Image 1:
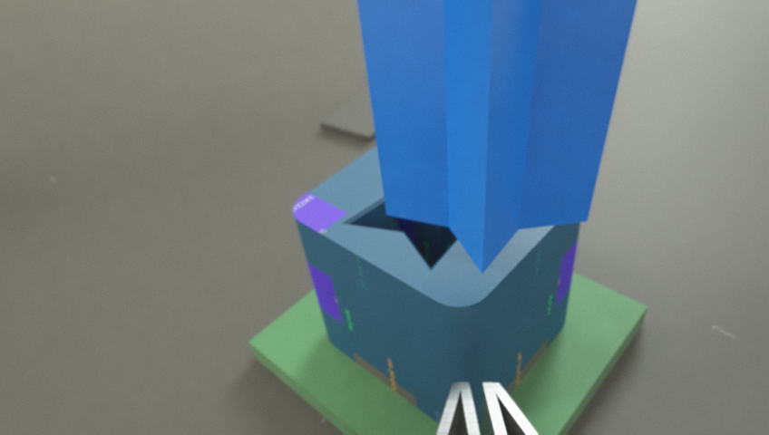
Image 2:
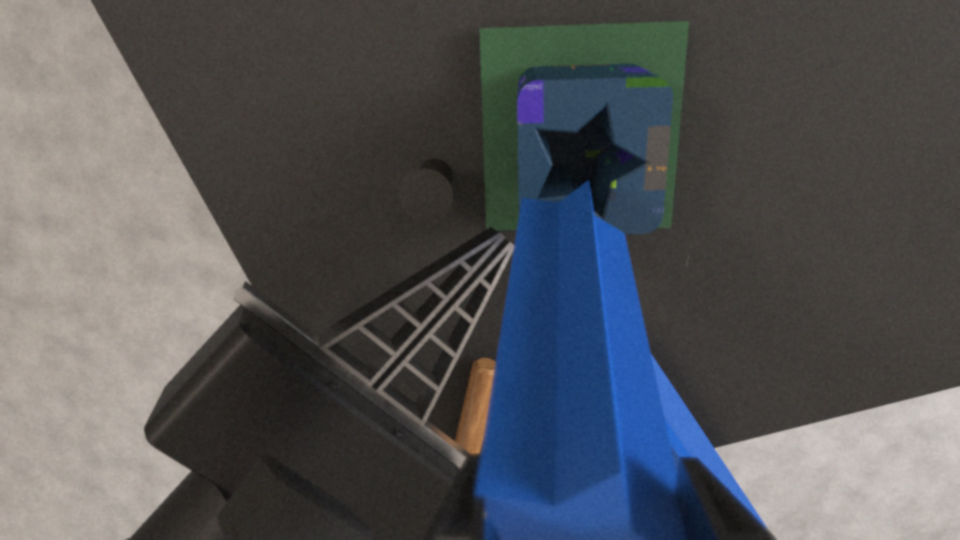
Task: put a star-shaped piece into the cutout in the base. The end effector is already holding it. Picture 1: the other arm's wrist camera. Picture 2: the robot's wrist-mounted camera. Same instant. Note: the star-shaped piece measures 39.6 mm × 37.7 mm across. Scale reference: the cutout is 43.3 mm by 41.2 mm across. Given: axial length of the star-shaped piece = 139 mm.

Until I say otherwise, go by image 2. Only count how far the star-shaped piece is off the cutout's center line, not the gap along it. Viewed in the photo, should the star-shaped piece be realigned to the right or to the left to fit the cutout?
Right
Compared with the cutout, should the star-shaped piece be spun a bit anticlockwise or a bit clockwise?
anticlockwise
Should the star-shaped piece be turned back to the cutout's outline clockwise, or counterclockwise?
counterclockwise
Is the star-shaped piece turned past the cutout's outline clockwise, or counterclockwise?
clockwise
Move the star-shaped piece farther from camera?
No
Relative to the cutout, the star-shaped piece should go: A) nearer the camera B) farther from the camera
A
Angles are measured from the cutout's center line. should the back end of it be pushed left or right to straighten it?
right
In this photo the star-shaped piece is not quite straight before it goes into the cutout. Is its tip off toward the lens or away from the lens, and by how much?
Toward the lens, 2.8°
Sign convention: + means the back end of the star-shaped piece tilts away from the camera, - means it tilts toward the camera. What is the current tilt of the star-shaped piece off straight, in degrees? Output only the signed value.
+2.8
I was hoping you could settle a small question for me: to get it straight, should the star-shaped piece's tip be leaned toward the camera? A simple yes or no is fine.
No
